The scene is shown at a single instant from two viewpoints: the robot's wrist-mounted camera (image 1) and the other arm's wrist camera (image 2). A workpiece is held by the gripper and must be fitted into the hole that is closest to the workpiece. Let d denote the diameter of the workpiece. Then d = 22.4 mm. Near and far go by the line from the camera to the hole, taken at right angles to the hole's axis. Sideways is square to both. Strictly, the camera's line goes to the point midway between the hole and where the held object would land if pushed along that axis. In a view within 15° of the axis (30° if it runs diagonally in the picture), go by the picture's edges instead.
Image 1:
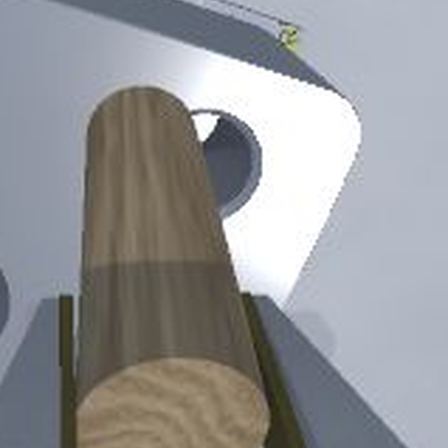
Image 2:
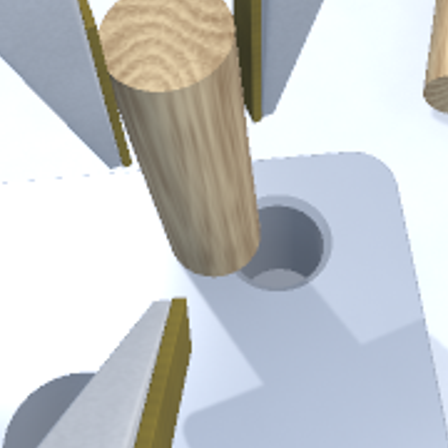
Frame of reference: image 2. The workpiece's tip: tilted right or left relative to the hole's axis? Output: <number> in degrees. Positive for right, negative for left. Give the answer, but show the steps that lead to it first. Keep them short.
Tip at [214, 233]
50 mm back along its center line: [188, 129]
If it were straight, that would be at [194, 111]
The difference has a component of 7.6 px left
At about 5.19 px/mm, that's 7.6 / 5.19 = 1.5 mm
Its rear end leans asin(1.5 / 50) = 2° that way, so its tip points right
Final answer: +2

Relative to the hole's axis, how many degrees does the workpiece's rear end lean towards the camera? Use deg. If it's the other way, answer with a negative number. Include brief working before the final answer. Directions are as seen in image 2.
If it were straight, the workpiece would be seen about 29° from end-on
It's seen about 24° from end-on
Its rear end leans 29 - 24 = 5° towards the camera, so its tip points away from the camera
Final answer: +5

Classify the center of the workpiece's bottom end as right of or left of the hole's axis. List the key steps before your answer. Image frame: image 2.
Tip at [214, 233], hole at [277, 241]
Gap along the axis ≈ 1.1 mm
Pushed straight in, it lands at [215, 236]
Its miss has a component of 61.5 px left
Scale that way ≈ 4.1 px/mm
Offset = 61.5 / 4.1 = 15.0 mm
Final answer: Left

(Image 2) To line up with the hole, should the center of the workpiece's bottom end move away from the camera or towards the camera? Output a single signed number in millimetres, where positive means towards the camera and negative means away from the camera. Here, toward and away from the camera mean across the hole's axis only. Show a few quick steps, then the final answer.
Image 2: tip at [214, 233], hole at [277, 241]
Image 1: tip at [141, 137], hole at [202, 168]
Let g be the gap along the axis, d the offset away from image 2's camera, and s the offset to the right in image 2
s ≈ -15.0 mm
In image 2 it looks 2.3 mm out along the axis: 0.46 g + 0.88 d + 0.07 s = 2.3
In image 1 it looks -11.0 mm out along the axis: 0.42 g - 0.66 d + 0.62 s = -11.0
Solving: g = 1.1 mm, d = 3.3 mm
Final answer: +3.3
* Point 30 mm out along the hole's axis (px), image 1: [232, 234]
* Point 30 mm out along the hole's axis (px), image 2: [275, 176]
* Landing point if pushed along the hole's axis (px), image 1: [140, 135]

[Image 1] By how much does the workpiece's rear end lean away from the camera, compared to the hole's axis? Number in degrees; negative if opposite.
+3

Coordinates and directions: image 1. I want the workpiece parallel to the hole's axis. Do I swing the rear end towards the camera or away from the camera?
Towards

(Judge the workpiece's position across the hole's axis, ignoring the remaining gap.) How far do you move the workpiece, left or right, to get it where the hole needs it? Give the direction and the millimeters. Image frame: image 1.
9.6 mm right

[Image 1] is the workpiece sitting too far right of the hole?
no
